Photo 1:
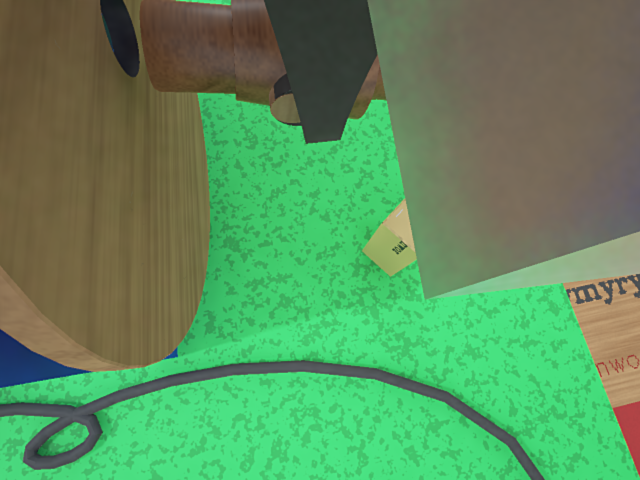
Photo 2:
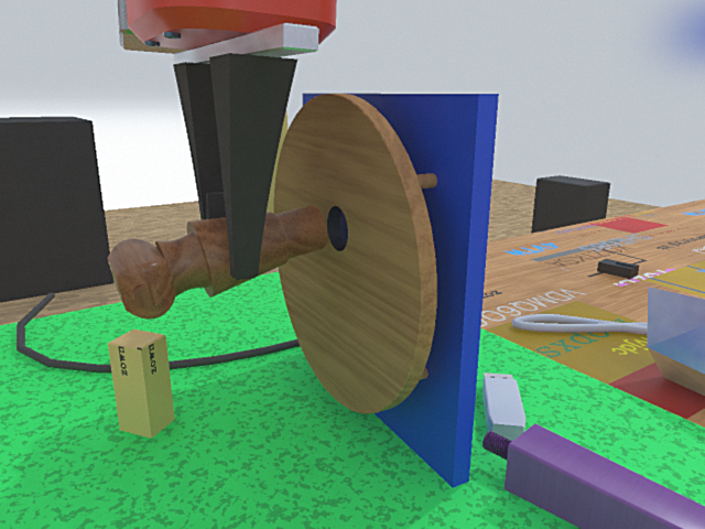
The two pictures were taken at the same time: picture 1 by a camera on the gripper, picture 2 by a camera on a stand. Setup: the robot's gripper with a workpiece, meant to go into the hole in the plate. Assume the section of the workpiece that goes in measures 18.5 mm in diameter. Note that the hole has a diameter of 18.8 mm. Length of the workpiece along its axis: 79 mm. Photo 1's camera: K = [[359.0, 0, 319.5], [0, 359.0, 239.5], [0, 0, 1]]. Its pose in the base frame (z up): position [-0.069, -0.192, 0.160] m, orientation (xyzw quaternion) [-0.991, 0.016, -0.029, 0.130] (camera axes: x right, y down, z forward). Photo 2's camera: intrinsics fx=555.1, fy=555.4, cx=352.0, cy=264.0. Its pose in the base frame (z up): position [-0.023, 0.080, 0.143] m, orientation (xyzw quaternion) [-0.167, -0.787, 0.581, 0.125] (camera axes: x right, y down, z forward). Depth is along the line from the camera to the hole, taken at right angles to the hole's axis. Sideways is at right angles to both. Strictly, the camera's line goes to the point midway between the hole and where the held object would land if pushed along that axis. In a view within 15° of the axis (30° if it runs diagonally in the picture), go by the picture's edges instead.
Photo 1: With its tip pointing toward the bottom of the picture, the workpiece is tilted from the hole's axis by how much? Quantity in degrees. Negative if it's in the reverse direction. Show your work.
Tip at (150, 47)
20 mm back along its center line: (241, 52)
If it were straight, that would be at (240, 42)
The difference has a component of 10.4 px toward the bottom of the picture
At about 4.91 px/mm, that's 10.4 / 4.91 = 2.1 mm
Its tail end leans asin(2.1 / 20) = 6° that way, so its tip points toward the top of the picture
=> -6

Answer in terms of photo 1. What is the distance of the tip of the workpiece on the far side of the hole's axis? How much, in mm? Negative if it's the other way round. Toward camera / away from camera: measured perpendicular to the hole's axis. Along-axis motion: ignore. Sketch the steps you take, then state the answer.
Photo 1: tip at (150, 47), hole at (122, 32)
Photo 2: tip at (317, 226), hole at (337, 228)
Let g be the gap along the axis, d the offset away from photo 1's camera, and s the offset downward in photo 1
s ≈ 3.2 mm
In photo 1 it looks 4.9 mm out along the axis: 0.95 g + 0.32 d - 0.01 s = 4.9
In photo 2 it looks -1.7 mm across the axis (down is positive): 0.87 d + 0.5 s = -1.7
Solving: g = 6.5 mm, d = -3.8 mm
=> -3.8

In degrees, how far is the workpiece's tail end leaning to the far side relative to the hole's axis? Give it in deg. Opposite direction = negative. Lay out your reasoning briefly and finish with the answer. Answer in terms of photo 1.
If it were straight, the workpiece would be seen about 74° from end-on
It's seen about 80° from end-on
Its tail end leans 80 - 74 = 6° to the far side, so its tip points to the near side
=> 6

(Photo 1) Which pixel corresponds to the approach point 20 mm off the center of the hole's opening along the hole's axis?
(211, 27)

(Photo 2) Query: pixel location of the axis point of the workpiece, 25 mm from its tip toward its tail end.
(260, 242)

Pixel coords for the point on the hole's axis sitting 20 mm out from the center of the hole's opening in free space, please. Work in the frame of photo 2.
(291, 234)

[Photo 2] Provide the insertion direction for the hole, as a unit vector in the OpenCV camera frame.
[0.88, -0.14, 0.46]

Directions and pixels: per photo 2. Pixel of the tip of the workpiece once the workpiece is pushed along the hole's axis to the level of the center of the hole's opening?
(331, 225)

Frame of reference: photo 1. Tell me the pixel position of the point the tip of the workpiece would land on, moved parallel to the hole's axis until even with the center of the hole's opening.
(120, 48)

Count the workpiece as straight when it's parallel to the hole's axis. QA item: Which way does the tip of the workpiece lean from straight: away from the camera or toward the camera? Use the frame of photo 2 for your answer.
The tip leans 2° toward the camera.
